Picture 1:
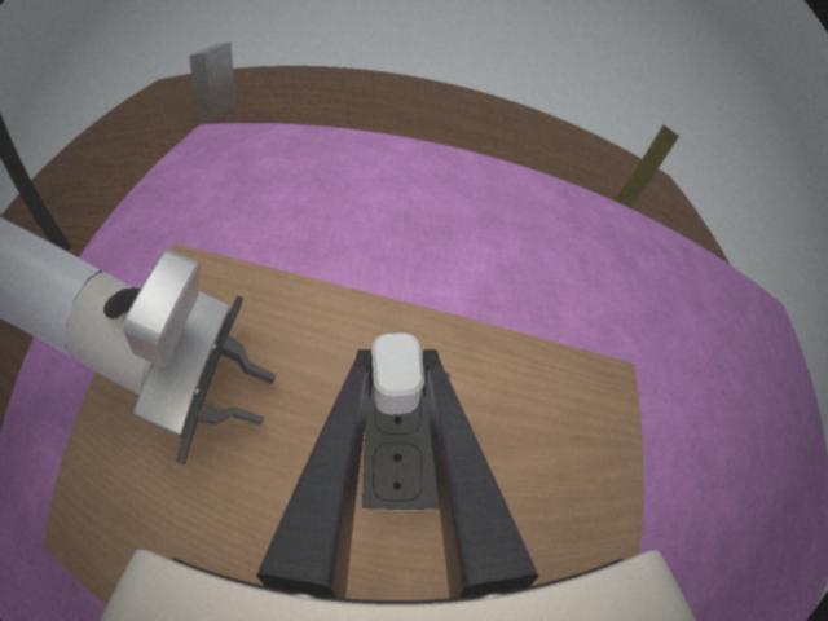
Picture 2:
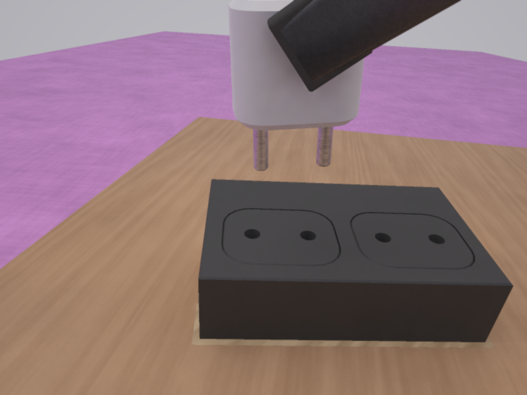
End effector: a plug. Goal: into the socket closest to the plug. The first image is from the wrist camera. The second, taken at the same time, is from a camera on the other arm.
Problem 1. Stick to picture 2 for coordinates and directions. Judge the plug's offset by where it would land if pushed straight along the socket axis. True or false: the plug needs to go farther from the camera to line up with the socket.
True

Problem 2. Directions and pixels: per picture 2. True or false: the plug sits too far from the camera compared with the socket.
False

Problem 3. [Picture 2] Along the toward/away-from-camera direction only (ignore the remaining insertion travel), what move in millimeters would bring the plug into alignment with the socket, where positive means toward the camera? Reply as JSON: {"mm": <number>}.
{"mm": -2.0}

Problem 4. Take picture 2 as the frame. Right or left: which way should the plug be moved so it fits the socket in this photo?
left

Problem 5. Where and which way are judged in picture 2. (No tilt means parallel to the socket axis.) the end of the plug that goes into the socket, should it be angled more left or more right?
left

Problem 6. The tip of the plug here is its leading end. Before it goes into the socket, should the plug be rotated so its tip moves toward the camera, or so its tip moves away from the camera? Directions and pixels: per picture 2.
It should be rotated so its tip moves away from the camera.

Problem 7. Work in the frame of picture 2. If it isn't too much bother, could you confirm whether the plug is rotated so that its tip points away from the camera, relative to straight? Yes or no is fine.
No

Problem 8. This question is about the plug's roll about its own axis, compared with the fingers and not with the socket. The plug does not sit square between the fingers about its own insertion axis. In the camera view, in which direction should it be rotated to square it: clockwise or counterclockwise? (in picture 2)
Clockwise

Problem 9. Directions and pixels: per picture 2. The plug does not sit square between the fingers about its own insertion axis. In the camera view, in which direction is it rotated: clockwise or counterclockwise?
Counterclockwise

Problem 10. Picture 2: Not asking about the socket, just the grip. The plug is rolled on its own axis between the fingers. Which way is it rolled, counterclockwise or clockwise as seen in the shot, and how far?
Counterclockwise, 5°

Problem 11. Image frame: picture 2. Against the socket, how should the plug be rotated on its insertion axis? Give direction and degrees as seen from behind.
Clockwise 6°
